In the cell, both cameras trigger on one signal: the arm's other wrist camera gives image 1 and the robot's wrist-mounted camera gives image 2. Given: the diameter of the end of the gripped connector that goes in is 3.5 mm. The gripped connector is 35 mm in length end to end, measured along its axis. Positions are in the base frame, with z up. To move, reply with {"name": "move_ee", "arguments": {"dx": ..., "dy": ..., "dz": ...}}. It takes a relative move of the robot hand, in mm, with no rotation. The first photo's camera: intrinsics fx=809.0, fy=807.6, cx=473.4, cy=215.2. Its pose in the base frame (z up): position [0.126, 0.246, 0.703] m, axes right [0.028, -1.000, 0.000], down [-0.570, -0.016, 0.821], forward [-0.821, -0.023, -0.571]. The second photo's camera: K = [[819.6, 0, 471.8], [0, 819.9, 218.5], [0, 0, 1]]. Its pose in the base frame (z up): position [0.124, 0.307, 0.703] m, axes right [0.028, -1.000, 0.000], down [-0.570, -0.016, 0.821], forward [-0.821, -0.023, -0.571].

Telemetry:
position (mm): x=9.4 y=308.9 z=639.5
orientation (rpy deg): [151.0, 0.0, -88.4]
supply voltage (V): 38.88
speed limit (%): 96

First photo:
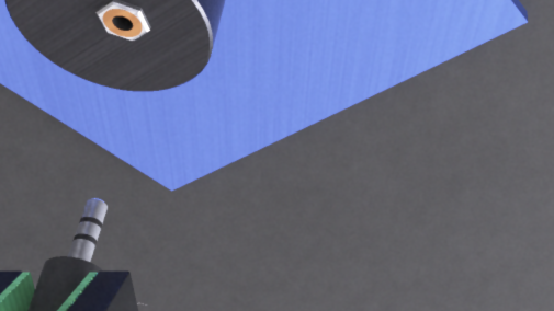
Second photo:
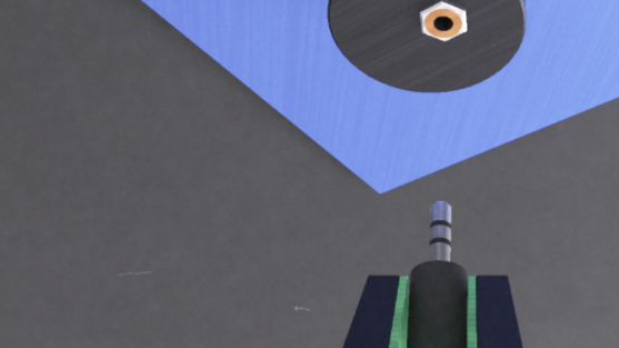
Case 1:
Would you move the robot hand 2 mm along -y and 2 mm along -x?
{"name": "move_ee", "arguments": {"dx": -2.0, "dy": -2.0, "dz": 0.0}}

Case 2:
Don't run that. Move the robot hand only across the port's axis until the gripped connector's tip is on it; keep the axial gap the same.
{"name": "move_ee", "arguments": {"dx": 11.0, "dy": 0.3, "dz": 0.0}}
